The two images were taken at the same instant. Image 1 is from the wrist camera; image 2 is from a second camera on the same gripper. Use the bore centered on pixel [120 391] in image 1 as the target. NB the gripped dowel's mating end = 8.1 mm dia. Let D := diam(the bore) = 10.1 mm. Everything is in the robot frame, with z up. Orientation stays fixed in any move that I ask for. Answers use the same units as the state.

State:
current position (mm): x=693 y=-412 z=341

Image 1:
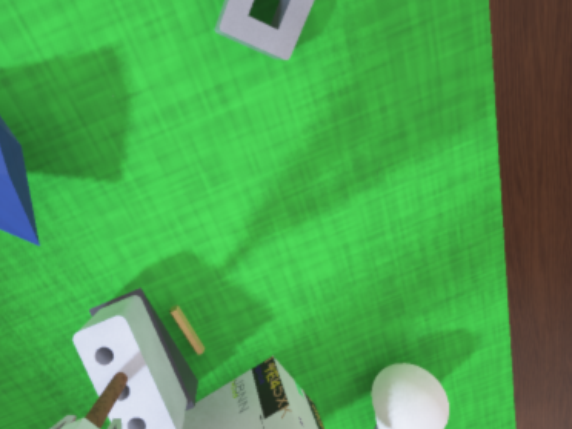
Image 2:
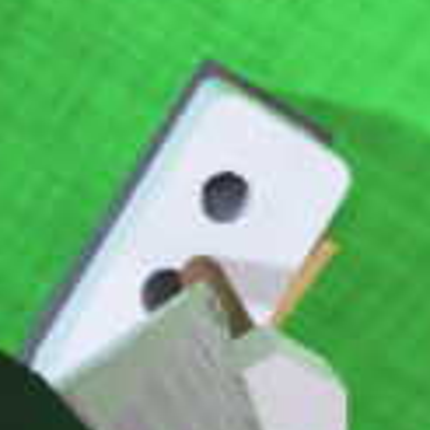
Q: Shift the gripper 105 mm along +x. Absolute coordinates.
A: x=798 y=-412 z=341
